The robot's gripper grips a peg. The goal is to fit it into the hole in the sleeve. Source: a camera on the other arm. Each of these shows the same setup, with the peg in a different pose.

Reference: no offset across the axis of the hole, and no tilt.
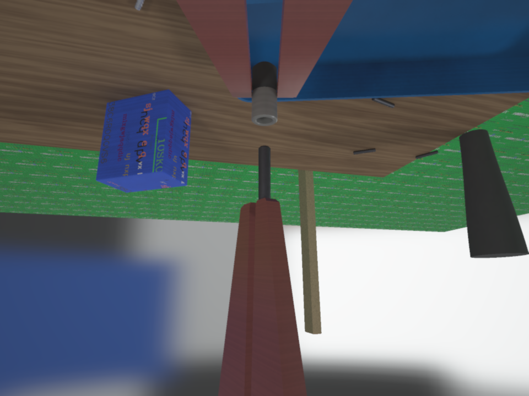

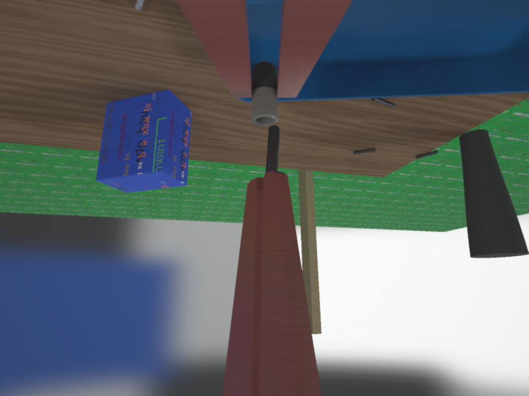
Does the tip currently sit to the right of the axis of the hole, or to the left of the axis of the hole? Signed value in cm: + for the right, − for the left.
+0.40
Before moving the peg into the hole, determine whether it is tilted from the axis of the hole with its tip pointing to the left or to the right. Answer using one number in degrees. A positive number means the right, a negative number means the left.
+4
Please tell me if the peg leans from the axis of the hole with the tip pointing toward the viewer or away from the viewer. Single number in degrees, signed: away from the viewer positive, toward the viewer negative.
+8
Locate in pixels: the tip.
(274, 127)
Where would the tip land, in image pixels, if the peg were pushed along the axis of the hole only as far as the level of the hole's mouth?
(274, 123)
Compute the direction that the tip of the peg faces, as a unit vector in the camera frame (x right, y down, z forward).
[0.07, -0.95, 0.32]

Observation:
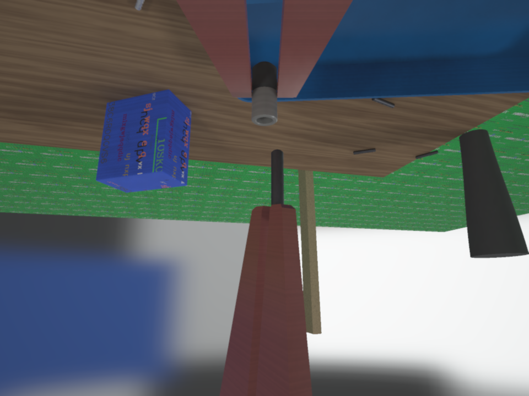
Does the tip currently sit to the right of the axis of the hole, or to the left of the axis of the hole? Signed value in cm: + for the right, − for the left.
+0.49
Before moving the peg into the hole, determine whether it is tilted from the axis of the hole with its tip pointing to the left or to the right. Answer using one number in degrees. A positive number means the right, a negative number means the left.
0
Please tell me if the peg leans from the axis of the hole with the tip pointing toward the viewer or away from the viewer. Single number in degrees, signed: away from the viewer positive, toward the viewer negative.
+7
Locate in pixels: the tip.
(277, 151)
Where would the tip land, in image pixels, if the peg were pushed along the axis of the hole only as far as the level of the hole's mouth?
(276, 117)
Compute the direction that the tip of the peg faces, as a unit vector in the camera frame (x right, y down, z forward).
[0.01, -0.95, 0.31]

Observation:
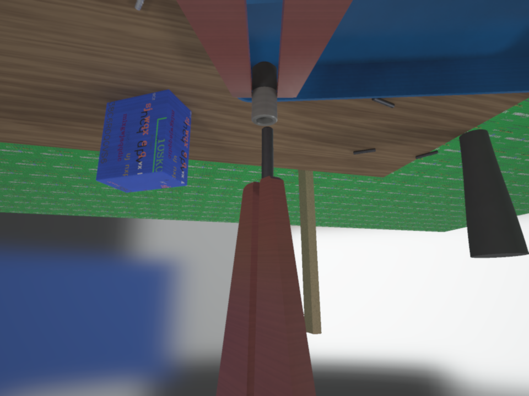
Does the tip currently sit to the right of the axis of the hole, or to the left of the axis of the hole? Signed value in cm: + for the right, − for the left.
+0.12
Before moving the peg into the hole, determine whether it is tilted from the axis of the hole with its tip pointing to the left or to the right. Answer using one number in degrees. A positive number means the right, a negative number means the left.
0
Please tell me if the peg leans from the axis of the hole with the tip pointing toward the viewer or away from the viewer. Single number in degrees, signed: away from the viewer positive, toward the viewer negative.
0
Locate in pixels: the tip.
(267, 128)
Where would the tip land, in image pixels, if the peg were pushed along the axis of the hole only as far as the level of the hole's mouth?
(267, 121)
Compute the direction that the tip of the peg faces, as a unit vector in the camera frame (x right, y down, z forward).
[0.00, -0.98, 0.20]

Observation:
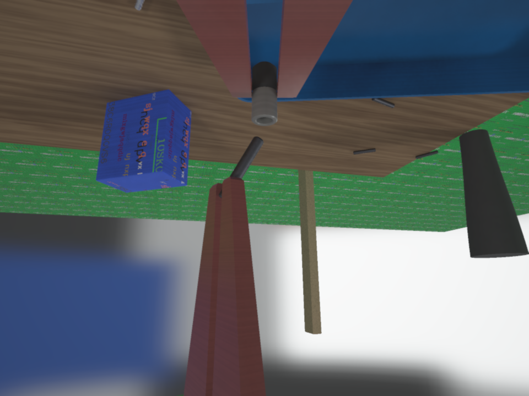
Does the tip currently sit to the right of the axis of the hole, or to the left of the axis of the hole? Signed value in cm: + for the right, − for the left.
-0.20
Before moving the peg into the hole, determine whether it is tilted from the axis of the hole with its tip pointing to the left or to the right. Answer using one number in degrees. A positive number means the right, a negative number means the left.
+30
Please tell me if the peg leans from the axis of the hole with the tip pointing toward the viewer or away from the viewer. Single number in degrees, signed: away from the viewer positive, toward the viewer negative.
-4
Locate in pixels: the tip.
(259, 138)
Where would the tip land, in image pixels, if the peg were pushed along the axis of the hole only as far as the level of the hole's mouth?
(259, 125)
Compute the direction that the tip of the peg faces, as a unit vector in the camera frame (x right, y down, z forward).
[0.51, -0.85, 0.11]

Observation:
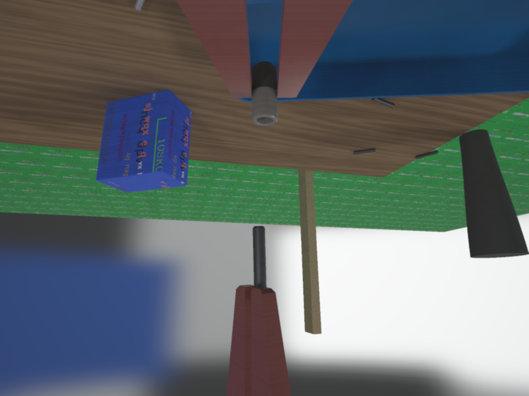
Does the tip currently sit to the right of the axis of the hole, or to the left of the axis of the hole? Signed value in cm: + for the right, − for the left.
-0.22
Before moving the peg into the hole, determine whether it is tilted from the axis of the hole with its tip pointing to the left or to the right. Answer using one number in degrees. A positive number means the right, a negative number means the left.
-2
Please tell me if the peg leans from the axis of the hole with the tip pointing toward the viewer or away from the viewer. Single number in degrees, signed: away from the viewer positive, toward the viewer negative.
-2
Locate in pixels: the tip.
(258, 226)
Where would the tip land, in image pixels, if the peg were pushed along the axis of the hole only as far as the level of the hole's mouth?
(259, 123)
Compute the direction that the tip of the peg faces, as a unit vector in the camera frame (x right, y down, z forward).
[-0.03, -0.99, 0.16]

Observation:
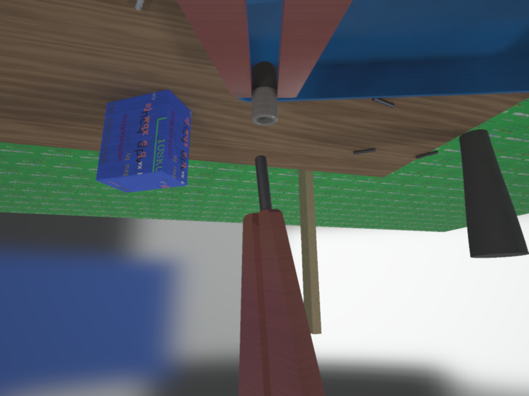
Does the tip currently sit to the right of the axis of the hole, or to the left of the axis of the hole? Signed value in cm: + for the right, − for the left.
-0.16
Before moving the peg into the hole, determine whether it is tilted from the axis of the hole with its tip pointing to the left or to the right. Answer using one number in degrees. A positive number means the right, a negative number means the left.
-6
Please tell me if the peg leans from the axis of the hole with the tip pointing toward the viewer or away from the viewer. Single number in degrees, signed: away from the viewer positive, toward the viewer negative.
+1
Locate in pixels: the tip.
(260, 156)
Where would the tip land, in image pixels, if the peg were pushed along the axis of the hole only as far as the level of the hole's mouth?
(260, 122)
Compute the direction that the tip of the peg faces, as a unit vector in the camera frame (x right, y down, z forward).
[-0.10, -0.97, 0.20]

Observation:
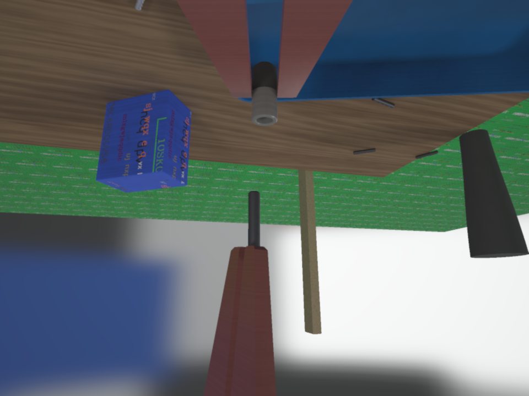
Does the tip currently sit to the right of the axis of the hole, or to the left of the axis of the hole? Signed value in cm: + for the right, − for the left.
-0.40
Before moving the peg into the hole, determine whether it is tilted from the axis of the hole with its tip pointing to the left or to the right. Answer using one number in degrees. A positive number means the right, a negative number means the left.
0
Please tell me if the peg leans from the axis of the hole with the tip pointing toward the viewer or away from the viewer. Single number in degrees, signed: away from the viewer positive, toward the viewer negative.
+1
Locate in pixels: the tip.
(254, 191)
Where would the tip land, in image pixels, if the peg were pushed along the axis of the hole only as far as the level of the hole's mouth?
(254, 127)
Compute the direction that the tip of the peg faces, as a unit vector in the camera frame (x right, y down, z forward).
[0.00, -0.98, 0.21]
